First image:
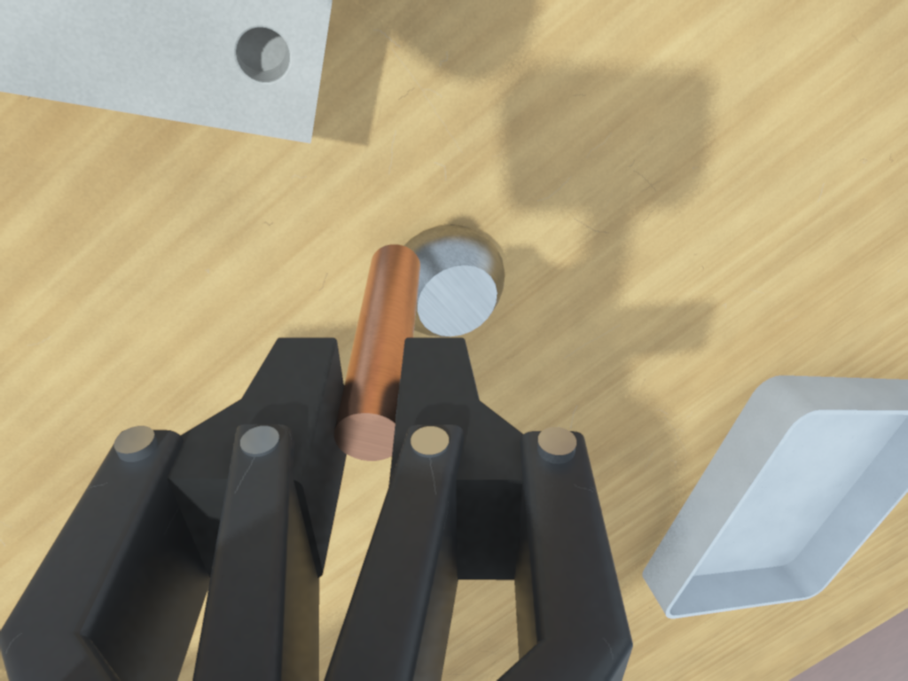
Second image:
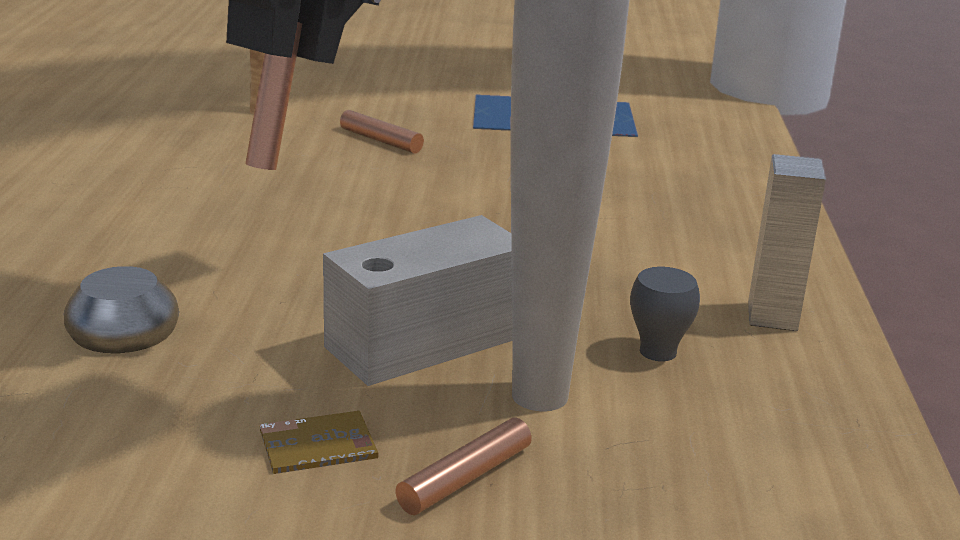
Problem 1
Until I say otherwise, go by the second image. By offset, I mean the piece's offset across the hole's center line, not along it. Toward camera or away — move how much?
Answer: 12.5 mm toward the camera.
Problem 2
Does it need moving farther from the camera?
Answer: No.
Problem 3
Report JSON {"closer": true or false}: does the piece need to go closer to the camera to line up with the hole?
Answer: {"closer": true}
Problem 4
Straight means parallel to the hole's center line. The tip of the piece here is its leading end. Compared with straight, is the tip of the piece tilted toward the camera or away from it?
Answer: The tip is tilted 13.6° toward the camera.
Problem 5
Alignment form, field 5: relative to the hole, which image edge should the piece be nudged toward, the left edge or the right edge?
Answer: Right edge
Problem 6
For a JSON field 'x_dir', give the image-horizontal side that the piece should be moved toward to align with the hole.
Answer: right
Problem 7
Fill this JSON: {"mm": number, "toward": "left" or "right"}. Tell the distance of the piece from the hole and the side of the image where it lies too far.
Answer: {"mm": 37.9, "toward": "left"}
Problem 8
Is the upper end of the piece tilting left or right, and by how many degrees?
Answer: Right, 11.1 degrees
